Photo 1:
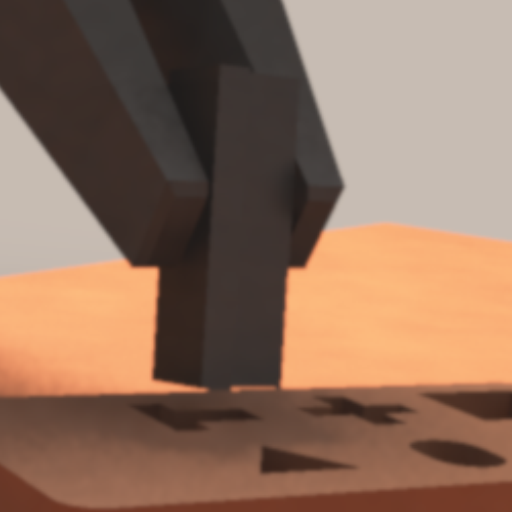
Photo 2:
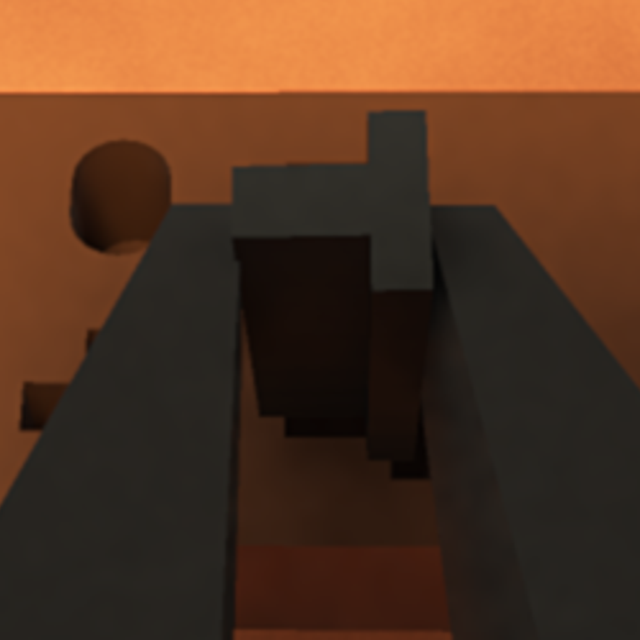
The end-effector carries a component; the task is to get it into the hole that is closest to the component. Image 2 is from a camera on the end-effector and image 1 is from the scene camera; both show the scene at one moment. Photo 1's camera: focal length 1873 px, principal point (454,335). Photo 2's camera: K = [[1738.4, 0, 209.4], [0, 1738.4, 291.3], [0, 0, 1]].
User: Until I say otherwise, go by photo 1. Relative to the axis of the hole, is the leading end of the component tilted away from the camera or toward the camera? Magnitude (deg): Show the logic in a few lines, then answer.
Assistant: If it were straight, the component would be seen about 78° from end-on
It's seen about 86° from end-on
Its tail end leans 86 - 78 = 8° away from the camera, so its leading end points toward the camera
So: toward, 8 degrees
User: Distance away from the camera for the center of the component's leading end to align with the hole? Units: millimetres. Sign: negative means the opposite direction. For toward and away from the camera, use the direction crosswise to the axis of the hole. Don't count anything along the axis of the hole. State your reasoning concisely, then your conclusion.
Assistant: Photo 1: leading end at (224,386), hole at (203,415)
Photo 2: leading end at (335,388), hole at (362,407)
Let g be the gap along the axis, d the offset away from photo 1's camera, and s the offset to the right in photo 1
s ≈ 2.3 mm
In photo 1 it looks 3.9 mm out along the axis: 0.98 g + 0.22 d = 3.9
In photo 2 it looks 1.5 mm out along the axis: 0.45 g - 0.83 d + 0.33 s = 1.5
Solving: g = 3.7 mm, d = 1.1 mm
So: -1.1
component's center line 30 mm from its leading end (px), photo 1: (238,145)
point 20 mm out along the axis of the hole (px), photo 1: (216,257)
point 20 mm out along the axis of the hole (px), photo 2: (373,296)
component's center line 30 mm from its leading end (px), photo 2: (331,251)
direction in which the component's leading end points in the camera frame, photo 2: [0.07, 0.38, 0.92]
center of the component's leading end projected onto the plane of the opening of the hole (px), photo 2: (333,407)
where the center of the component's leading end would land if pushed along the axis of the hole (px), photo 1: (221,415)
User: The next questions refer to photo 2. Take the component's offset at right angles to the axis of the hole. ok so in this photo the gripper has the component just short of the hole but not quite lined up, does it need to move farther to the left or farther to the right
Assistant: farther to the right
